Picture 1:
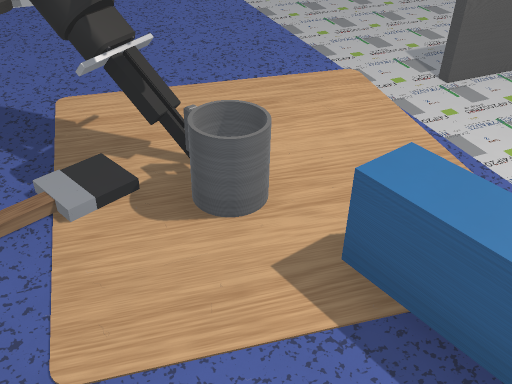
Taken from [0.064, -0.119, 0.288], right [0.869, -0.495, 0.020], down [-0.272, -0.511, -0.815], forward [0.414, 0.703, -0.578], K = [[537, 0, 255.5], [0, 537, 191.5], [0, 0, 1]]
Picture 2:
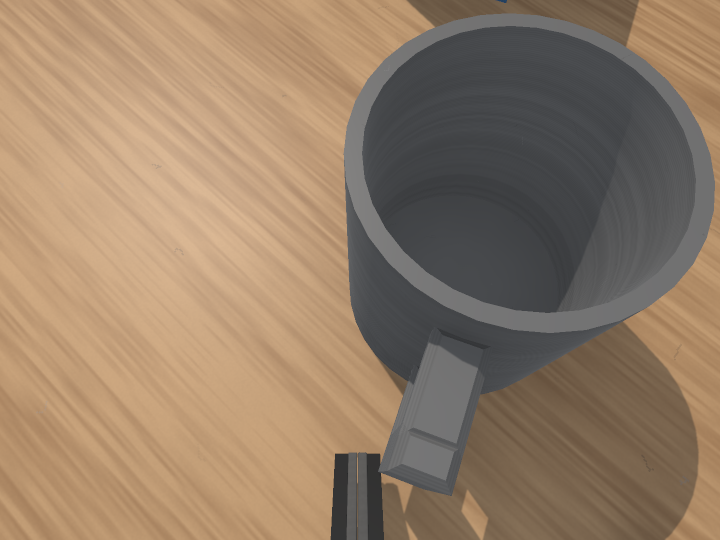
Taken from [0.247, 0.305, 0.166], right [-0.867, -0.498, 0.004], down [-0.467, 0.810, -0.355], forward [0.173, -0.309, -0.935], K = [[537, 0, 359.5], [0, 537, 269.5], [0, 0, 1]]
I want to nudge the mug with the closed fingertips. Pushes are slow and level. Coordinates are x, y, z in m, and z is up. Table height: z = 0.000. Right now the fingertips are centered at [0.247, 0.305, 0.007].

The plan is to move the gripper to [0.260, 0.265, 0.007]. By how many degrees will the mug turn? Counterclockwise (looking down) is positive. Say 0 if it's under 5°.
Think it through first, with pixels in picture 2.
The push goes from [357, 473] to [386, 328].
In picture 2, it goes mostly up.
The center of mass is at [471, 266]. Projected to the push's height, it's at [455, 296].
The push's line passes left of the center of mass.
Pushing up, left of the center of mass, turns it clockwise.
Answer: -12
